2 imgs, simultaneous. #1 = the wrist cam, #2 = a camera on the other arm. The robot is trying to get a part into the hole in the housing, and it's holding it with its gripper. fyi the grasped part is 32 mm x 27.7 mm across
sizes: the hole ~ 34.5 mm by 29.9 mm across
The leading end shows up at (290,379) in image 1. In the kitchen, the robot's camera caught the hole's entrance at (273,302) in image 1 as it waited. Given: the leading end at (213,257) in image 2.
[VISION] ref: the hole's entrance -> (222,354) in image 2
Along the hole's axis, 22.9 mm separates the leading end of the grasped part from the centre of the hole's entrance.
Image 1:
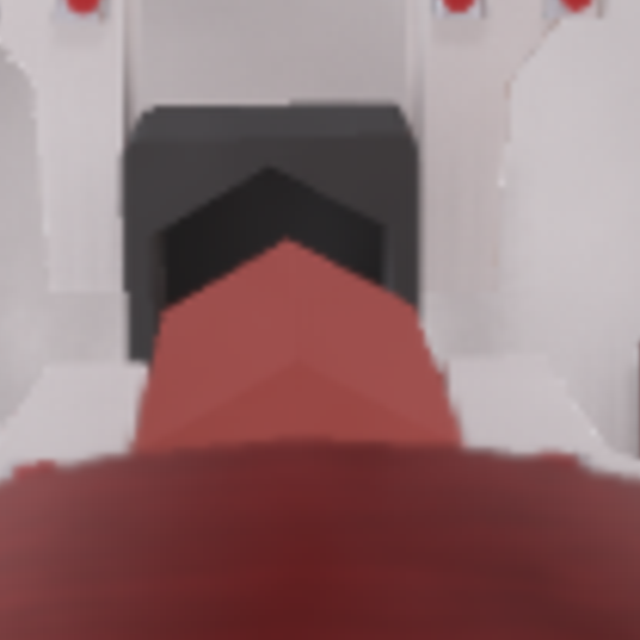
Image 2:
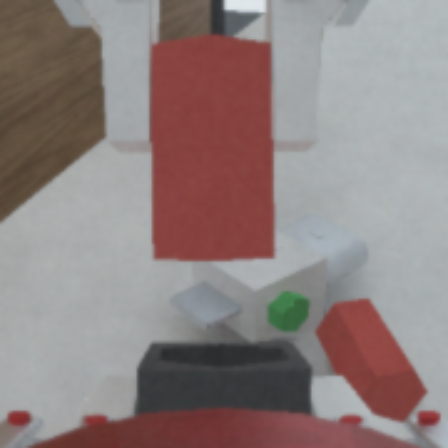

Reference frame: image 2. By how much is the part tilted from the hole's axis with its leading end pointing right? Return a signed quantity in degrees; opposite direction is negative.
1
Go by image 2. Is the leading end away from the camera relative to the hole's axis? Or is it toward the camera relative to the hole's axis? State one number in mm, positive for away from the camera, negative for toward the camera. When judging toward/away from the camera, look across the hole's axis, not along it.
2.6
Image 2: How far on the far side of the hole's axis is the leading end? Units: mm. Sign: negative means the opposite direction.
2.6
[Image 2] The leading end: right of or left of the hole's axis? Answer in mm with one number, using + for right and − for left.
-2.1
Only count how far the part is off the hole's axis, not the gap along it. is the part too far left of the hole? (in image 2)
yes
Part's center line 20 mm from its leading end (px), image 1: (293,434)
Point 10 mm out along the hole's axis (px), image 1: (272,325)
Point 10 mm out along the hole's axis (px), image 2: (222,312)
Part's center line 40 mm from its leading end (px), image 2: (211,89)
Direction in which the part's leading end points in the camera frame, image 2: [0.01, 1.00, -0.08]
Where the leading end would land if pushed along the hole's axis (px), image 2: (214,352)
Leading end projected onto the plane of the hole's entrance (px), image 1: (290,321)
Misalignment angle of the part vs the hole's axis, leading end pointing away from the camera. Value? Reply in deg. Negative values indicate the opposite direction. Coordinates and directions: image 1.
2
